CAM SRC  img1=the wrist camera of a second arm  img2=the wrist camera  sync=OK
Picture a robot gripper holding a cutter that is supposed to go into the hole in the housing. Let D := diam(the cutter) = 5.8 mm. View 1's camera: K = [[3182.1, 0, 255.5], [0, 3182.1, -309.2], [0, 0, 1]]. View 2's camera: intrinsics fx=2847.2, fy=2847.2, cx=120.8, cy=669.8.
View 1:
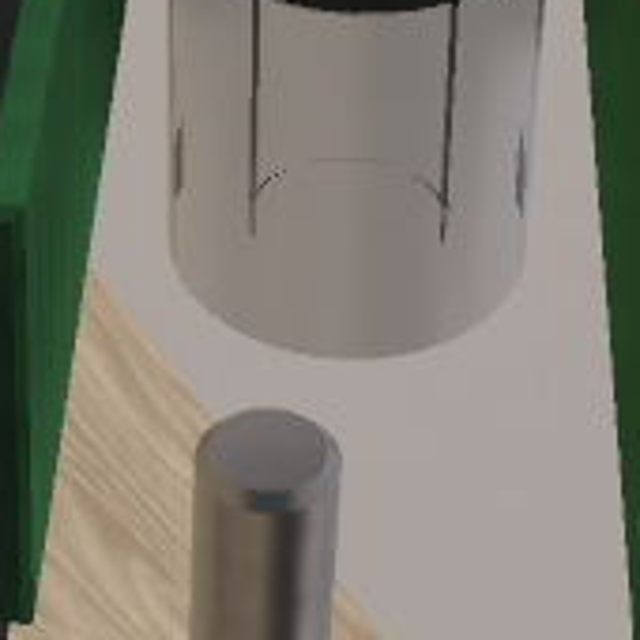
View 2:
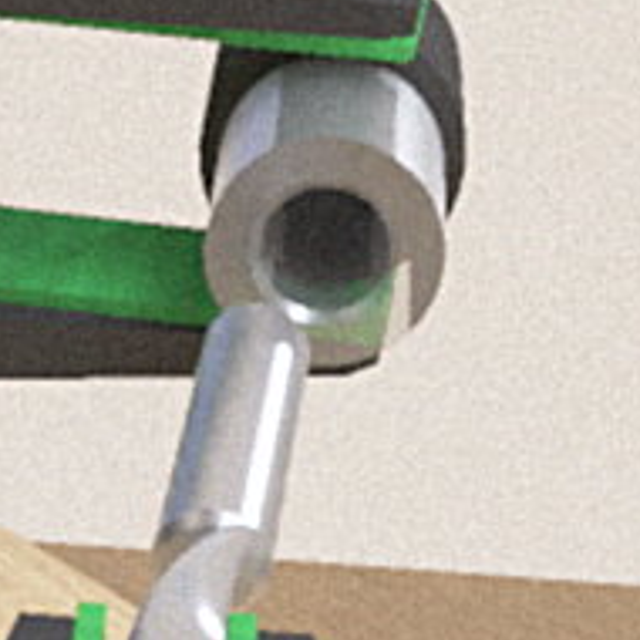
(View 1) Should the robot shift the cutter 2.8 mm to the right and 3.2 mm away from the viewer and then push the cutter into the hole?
No. Tilt the cutter's rear end 2° away from the viewer, pivoting on its leading end. Then make that move, and guide it straight in.

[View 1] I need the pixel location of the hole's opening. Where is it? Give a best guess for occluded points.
(347,232)

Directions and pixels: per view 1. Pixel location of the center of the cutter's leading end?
(268,449)

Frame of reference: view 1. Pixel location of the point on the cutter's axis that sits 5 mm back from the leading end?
(264,542)

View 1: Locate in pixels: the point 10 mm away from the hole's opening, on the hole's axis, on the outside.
(340,421)

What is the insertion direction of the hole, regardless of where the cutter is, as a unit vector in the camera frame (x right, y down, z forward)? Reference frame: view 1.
[0.01, -0.85, -0.53]

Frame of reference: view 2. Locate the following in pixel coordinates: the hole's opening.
(324,253)

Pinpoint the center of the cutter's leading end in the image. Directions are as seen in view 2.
(257,348)

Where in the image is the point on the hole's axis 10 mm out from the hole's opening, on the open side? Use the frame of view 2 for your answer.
(320,317)

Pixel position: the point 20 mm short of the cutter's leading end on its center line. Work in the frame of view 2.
(222,507)

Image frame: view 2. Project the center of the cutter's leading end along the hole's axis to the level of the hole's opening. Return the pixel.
(264,293)

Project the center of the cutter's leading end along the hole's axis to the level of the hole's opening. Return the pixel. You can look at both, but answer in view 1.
(271,287)

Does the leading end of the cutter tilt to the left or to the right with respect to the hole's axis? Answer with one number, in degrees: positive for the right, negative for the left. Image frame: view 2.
2

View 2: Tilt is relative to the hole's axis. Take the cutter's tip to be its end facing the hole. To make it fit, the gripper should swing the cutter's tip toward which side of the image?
Left

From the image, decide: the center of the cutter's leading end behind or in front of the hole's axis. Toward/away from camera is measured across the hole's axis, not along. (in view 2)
behind

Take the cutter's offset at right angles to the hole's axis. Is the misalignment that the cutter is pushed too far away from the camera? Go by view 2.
Yes
